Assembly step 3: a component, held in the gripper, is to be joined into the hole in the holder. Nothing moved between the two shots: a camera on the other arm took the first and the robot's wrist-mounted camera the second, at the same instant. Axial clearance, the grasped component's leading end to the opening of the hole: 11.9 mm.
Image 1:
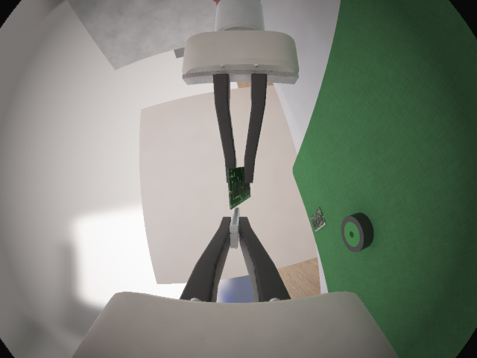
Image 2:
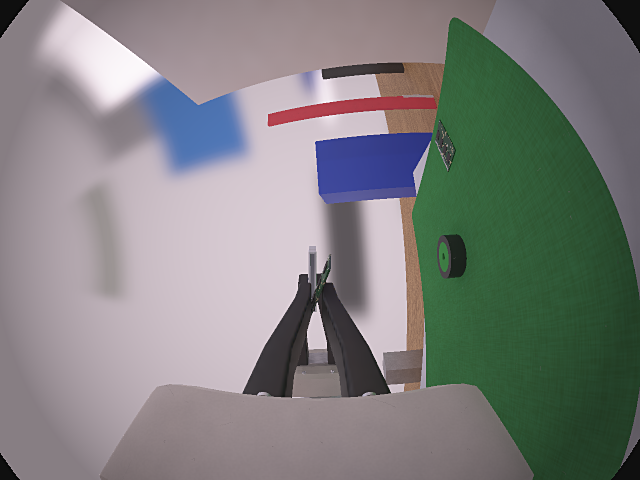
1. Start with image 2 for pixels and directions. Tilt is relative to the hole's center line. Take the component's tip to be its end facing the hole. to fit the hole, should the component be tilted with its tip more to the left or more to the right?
left

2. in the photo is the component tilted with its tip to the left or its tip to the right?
right

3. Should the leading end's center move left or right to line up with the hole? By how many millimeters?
5.8 mm left

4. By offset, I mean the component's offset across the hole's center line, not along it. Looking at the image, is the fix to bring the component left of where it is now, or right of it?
The fix is to bring it left.

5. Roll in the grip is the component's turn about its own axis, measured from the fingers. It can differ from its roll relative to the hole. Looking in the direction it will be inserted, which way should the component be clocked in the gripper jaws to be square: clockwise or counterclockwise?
Counterclockwise

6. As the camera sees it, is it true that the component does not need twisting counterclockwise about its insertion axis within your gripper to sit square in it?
No

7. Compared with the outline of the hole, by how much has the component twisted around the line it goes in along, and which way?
Clockwise, 20°.

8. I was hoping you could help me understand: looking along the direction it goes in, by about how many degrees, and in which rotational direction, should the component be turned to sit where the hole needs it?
20° counterclockwise

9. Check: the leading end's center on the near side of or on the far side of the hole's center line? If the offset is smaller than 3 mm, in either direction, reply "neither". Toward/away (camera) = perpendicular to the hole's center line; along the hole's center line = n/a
near side

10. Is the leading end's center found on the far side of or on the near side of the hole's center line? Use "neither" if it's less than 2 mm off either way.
near side

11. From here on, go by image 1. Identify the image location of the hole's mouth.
(235, 214)

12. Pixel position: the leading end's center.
(241, 202)

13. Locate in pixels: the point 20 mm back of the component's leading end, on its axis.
(240, 183)

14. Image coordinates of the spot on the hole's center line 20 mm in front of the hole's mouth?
(235, 196)

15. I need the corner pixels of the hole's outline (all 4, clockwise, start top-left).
(235, 207), (238, 207), (236, 224), (231, 224)

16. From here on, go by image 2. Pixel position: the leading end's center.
(318, 282)

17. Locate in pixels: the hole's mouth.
(312, 283)

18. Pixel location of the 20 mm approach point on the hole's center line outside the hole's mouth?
(312, 293)

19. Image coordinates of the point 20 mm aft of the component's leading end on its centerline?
(317, 292)

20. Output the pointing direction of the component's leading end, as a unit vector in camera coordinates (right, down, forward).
[0.07, -0.25, 0.97]

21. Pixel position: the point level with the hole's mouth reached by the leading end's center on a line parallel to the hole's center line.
(318, 277)

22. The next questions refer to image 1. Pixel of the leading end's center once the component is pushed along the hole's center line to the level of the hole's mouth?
(241, 213)

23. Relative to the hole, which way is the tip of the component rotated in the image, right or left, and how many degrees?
Right, 4 degrees
